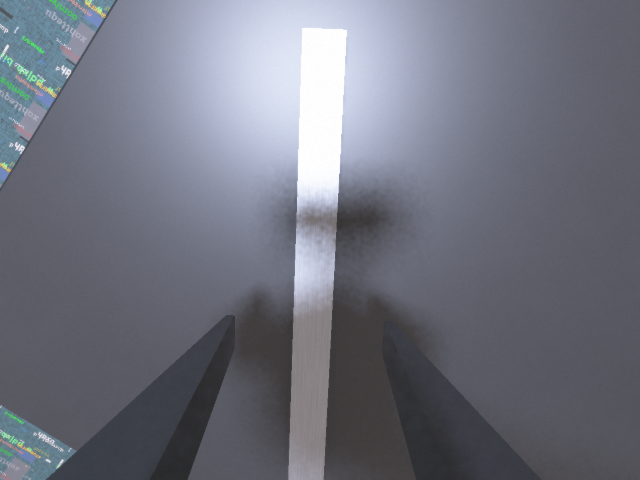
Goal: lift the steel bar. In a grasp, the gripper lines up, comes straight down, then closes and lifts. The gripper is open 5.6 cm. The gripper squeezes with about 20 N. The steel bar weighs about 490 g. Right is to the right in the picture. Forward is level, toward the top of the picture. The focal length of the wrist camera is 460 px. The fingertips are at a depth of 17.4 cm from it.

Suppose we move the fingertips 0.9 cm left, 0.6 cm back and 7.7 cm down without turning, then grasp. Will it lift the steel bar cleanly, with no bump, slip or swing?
Yes.

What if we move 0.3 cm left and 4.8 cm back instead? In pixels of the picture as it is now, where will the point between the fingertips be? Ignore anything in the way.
(302, 445)

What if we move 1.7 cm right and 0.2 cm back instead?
(354, 339)

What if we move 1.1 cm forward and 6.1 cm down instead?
(311, 262)

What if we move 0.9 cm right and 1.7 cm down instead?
(332, 315)
